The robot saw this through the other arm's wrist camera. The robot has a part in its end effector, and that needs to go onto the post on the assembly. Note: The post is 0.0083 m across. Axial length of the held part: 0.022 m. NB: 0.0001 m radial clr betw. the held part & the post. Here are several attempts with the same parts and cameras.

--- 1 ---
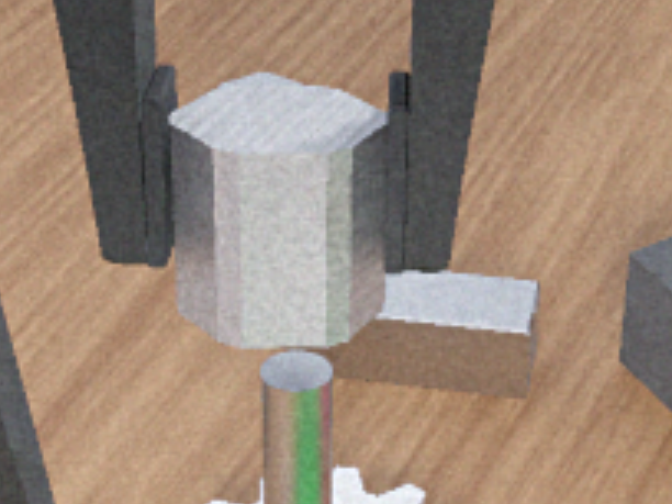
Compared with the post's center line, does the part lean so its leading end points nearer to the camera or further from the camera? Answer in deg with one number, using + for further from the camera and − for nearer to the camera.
-7.4

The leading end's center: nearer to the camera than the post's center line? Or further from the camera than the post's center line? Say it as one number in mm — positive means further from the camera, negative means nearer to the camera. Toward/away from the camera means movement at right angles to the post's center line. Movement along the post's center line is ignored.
0

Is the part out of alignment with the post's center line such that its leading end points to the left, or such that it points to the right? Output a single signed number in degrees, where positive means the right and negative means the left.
-0.5
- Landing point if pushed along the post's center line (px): (282, 371)
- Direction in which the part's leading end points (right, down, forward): [-0.02, 0.85, 0.53]

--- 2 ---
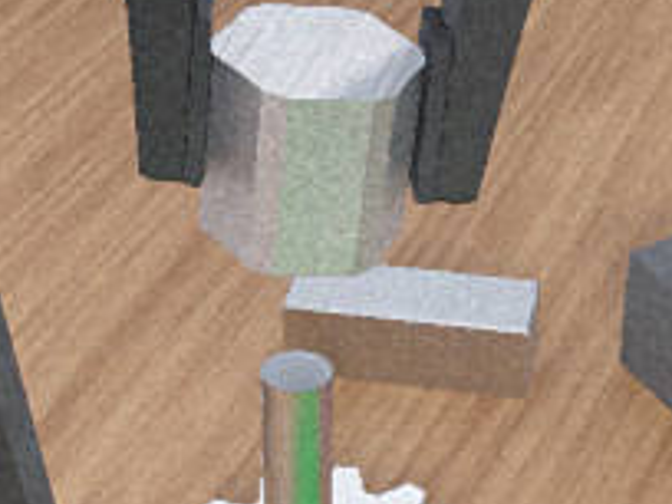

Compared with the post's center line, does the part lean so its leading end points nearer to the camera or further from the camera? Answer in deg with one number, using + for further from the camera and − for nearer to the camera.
2.2

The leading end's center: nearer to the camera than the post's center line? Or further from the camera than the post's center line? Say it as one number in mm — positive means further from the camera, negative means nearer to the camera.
10

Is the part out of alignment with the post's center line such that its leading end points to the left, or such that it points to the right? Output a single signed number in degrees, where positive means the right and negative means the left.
-5.6
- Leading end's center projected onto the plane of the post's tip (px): (301, 321)
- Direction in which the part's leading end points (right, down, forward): [-0.12, 0.75, 0.65]

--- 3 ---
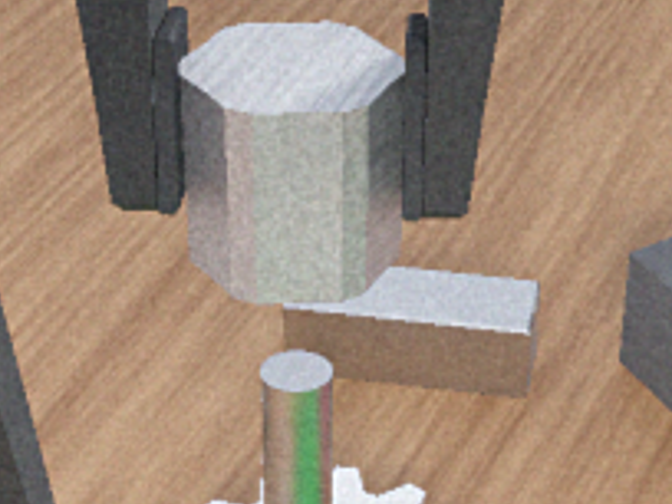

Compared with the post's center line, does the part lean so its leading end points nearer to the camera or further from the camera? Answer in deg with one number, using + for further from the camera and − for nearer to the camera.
0.0

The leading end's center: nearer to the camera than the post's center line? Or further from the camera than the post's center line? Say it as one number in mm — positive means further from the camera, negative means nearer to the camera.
0

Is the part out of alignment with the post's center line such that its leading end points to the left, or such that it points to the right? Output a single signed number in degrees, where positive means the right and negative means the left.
0.0
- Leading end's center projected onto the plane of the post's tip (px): (296, 371)
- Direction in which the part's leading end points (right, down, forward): [-0.02, 0.78, 0.63]

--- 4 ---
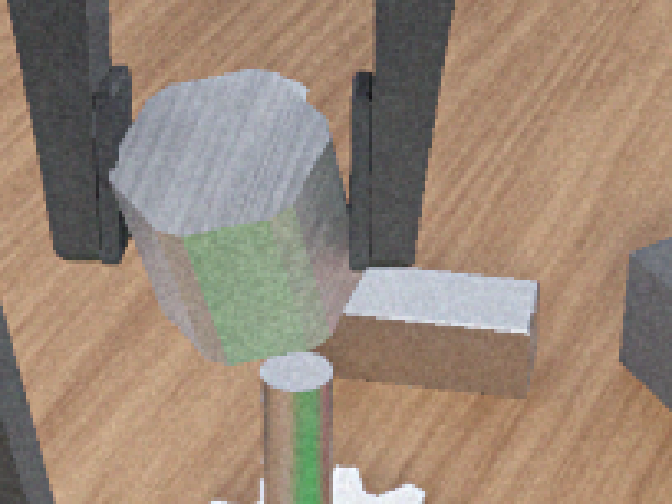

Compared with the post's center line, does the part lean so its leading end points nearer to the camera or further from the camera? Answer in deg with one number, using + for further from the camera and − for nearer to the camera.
18.9

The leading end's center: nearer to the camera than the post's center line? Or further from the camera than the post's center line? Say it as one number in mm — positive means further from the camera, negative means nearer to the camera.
2

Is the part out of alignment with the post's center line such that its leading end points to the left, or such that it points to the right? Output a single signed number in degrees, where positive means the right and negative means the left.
10.8
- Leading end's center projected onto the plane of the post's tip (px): (264, 359)
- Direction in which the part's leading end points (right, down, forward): [0.15, 0.52, 0.84]

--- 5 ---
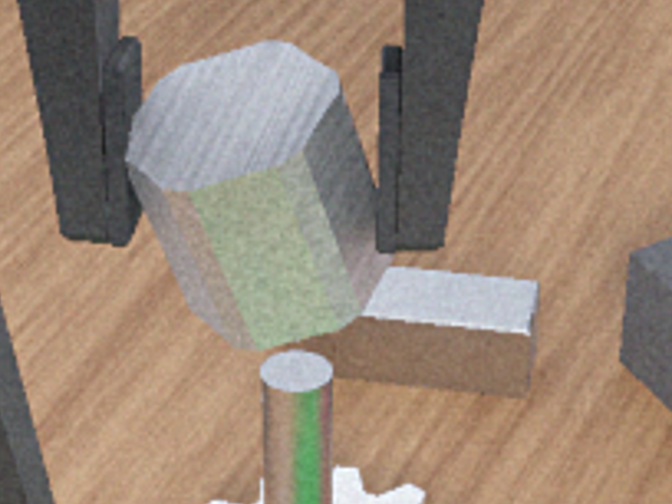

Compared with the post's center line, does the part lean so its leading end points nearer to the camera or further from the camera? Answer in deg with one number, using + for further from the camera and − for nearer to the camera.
9.4

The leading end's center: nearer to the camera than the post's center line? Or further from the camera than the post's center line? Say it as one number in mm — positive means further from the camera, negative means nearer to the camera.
-5

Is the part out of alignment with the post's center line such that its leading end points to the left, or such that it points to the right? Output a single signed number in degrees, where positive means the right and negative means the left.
16.6
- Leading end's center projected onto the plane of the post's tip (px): (294, 394)
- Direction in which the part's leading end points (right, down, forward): [0.26, 0.63, 0.73]

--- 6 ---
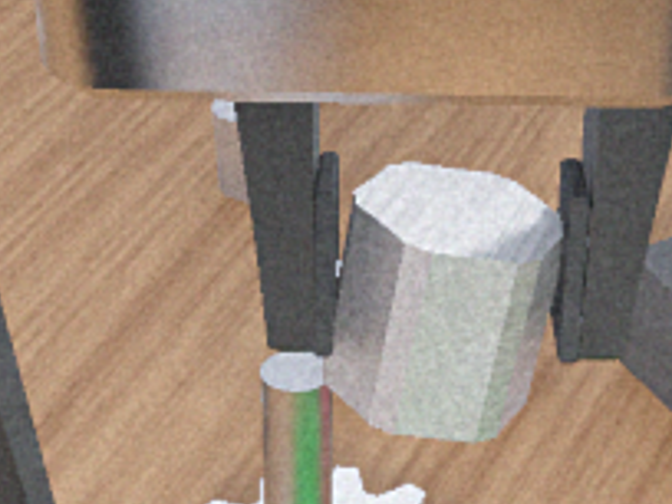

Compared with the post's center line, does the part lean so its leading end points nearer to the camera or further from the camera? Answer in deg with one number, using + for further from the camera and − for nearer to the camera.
-4.0

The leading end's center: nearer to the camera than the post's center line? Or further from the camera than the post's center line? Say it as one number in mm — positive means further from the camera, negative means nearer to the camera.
-6

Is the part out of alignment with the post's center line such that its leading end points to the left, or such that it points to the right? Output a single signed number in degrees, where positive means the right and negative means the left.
-9.1
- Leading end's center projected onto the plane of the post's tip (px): (422, 403)
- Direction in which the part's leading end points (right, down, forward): [-0.18, 0.81, 0.56]

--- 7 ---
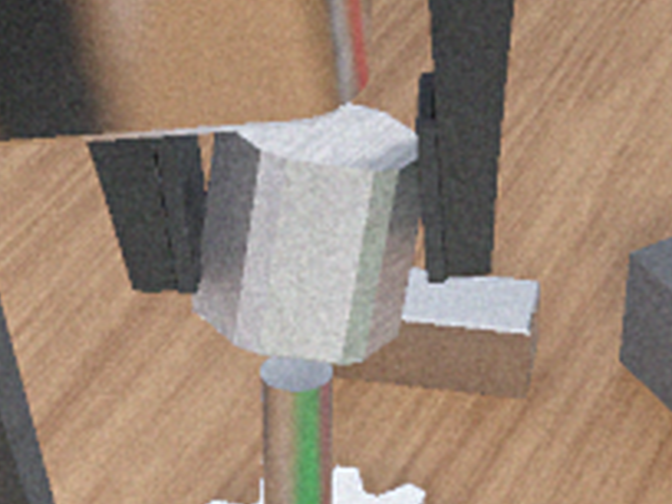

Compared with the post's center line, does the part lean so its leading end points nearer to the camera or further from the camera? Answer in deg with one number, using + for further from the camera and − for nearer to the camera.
-8.6

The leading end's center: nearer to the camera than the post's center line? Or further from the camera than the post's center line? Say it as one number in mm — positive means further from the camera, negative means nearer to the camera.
-2

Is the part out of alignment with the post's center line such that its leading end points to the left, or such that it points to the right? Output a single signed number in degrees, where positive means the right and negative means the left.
-9.1
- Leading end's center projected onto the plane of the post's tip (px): (296, 378)
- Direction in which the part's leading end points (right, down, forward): [-0.17, 0.85, 0.49]

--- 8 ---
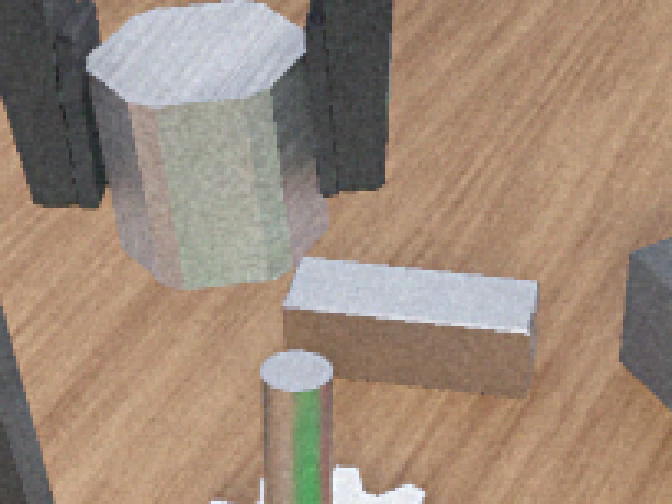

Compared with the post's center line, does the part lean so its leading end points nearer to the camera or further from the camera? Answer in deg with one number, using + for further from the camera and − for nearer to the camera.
2.8

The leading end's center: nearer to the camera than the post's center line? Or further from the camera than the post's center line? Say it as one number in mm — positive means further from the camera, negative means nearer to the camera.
3

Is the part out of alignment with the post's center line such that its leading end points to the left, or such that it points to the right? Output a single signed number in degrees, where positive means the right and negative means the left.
5.4
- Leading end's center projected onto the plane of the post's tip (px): (230, 355)
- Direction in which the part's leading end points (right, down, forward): [0.07, 0.74, 0.67]
